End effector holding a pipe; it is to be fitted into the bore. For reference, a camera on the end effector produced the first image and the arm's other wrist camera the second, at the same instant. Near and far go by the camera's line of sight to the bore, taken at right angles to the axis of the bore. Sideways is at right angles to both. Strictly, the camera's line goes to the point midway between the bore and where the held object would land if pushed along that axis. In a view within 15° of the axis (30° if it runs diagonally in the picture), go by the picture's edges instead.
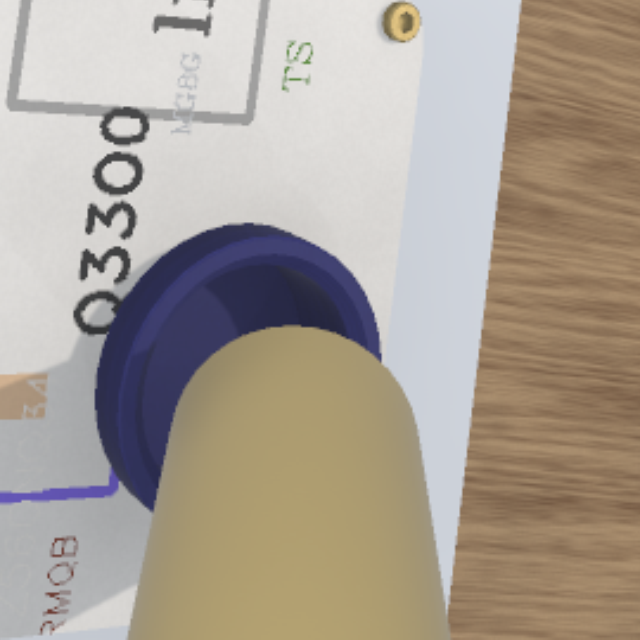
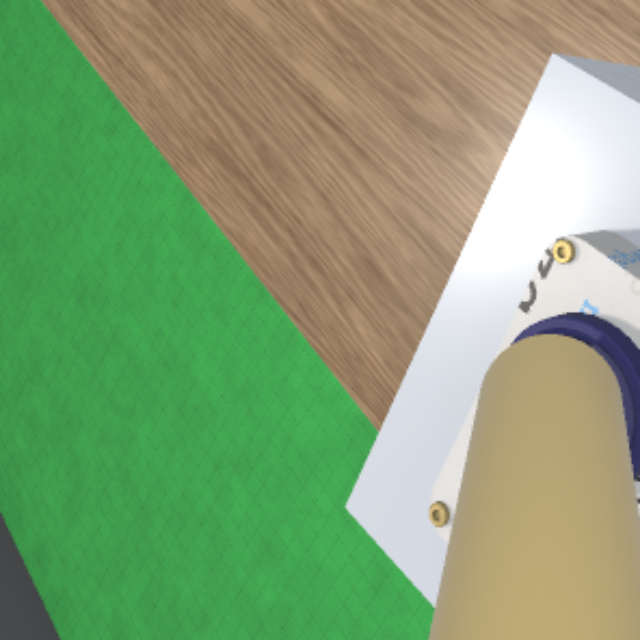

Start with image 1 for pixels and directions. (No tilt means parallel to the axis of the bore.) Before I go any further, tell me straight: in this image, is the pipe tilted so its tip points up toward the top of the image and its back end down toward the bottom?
Yes

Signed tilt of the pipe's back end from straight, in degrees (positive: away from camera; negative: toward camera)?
-25°

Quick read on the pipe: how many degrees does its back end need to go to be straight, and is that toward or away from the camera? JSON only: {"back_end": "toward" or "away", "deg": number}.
{"back_end": "away", "deg": 25}

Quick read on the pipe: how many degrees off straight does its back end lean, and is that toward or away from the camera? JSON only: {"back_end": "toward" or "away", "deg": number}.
{"back_end": "toward", "deg": 25}

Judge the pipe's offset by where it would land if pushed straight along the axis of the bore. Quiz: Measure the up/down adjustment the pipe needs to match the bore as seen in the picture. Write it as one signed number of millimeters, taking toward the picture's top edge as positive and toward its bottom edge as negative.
+3.9 mm
